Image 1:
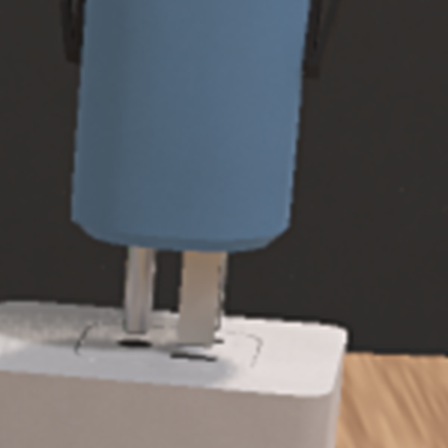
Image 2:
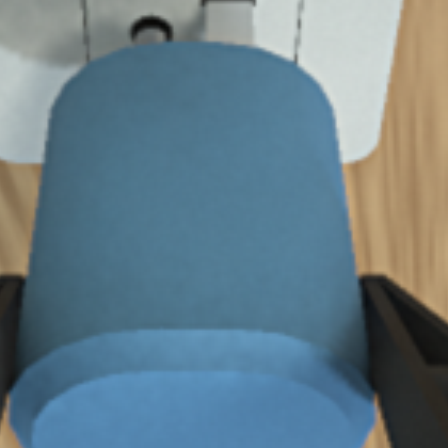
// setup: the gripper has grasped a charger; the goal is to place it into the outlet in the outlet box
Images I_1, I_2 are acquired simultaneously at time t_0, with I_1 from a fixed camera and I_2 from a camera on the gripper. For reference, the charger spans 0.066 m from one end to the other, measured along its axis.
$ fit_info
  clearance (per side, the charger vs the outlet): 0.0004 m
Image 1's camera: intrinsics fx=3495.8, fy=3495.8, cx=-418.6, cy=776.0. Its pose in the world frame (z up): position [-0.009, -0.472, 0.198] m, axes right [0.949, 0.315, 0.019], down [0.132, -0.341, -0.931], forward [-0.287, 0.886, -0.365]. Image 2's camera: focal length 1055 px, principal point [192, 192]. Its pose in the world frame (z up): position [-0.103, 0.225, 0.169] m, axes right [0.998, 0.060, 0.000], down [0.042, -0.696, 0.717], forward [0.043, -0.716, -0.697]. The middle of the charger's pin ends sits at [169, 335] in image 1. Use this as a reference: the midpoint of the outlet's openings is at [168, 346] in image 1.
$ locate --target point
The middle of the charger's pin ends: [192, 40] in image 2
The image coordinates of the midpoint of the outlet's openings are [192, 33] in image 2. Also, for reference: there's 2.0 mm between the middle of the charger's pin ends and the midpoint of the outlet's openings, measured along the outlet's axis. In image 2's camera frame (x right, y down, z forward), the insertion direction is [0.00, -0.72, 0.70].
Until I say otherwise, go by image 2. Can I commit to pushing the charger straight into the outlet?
Yes. It's lined up and straight, so guide it straight in.
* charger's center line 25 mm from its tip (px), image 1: [181, 194]
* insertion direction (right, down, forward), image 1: [-0.02, 0.93, 0.36]
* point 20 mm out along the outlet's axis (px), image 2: [192, 126]
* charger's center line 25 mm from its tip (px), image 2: [192, 161]
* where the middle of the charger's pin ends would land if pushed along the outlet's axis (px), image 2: [192, 31]
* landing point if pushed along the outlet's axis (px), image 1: [168, 346]
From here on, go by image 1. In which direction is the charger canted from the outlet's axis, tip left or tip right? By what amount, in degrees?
0°
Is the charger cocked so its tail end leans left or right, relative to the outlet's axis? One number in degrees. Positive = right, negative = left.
0
